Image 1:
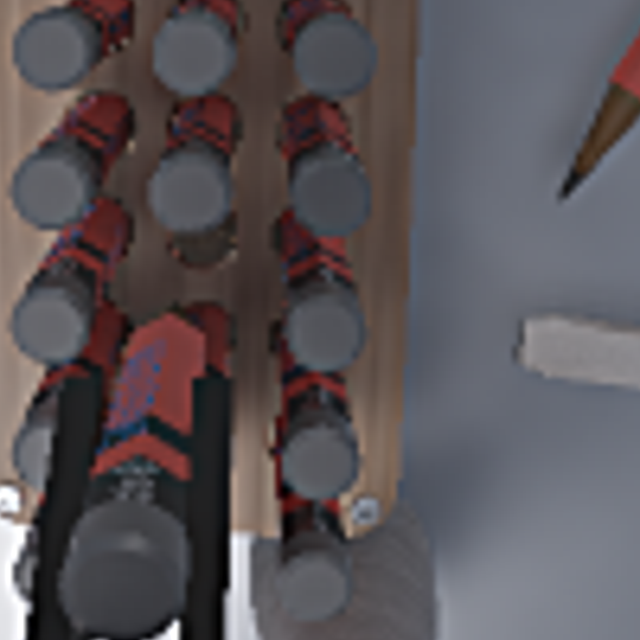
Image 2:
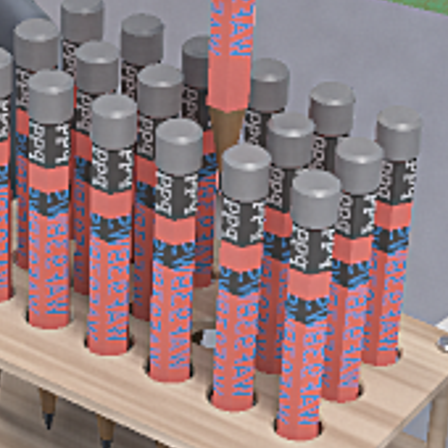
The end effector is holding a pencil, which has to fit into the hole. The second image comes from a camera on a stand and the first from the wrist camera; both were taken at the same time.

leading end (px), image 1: (177, 307)
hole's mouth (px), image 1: (203, 234)
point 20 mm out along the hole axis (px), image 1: (199, 259)
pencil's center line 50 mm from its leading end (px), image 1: (156, 414)
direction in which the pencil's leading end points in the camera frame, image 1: [0.04, -0.09, 1.00]
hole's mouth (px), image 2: (212, 332)
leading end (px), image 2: (223, 192)
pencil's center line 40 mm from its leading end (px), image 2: (231, 37)
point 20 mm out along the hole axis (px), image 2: (216, 262)
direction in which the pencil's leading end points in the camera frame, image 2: [-0.06, 0.86, 0.51]
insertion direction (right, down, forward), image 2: [-0.06, 0.86, 0.51]
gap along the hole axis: 41.4 mm
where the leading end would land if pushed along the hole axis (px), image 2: (215, 340)
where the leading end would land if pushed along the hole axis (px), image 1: (188, 248)
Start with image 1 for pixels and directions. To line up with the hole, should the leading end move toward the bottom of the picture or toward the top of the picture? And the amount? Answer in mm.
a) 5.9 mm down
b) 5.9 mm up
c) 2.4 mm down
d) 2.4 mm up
d
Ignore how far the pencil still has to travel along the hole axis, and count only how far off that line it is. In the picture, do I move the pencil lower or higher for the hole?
Move it higher in the picture.
